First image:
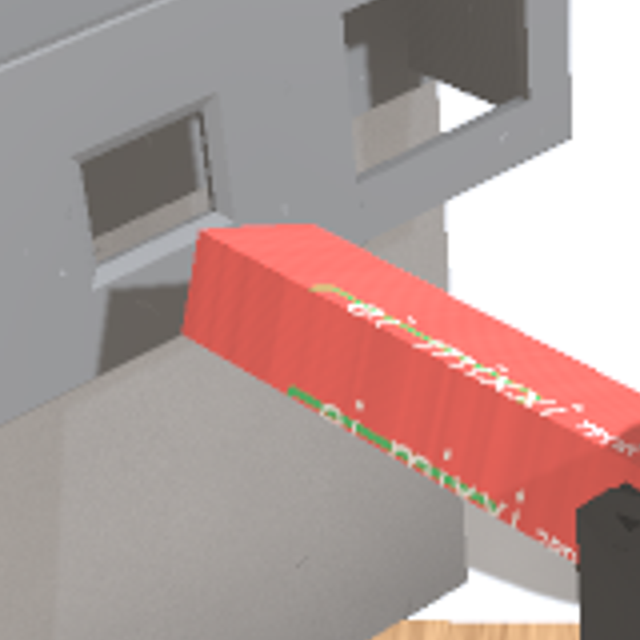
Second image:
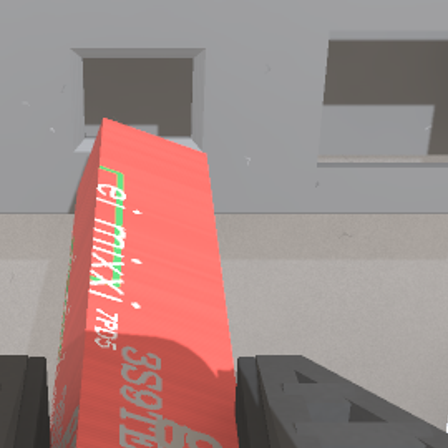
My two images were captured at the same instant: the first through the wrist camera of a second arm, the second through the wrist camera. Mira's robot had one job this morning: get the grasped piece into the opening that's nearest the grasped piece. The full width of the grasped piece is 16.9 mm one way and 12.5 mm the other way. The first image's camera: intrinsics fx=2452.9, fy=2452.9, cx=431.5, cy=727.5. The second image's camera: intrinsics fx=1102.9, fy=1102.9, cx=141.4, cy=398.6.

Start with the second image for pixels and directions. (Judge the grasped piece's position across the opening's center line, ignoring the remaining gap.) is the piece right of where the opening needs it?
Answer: yes
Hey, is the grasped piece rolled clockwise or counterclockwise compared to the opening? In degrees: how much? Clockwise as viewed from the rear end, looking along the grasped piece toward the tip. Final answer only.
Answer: 20° clockwise
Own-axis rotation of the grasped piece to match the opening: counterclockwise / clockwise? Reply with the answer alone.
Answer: counterclockwise
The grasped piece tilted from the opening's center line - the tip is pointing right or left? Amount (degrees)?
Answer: 0°
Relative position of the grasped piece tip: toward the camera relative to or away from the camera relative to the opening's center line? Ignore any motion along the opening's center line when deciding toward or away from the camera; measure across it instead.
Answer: away
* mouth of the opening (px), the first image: [154, 191]
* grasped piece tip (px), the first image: [245, 277]
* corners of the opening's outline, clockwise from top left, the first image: [85, 166], [207, 111], [220, 214], [102, 270]
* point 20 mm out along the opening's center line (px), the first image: [262, 248]
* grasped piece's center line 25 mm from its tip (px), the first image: [387, 355]
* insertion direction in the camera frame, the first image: [-0.67, -0.45, 0.58]
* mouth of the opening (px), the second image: [137, 101]
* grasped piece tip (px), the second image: [141, 170]
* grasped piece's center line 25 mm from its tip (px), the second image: [141, 241]
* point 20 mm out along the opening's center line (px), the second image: [137, 146]
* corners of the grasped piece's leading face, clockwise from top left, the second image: [103, 116], [206, 152], [177, 222], [77, 188]
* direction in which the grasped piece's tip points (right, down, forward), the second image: [0.00, -0.56, 0.83]
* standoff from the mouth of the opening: 15.2 mm
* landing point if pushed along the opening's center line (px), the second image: [141, 135]
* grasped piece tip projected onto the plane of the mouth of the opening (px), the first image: [165, 233]
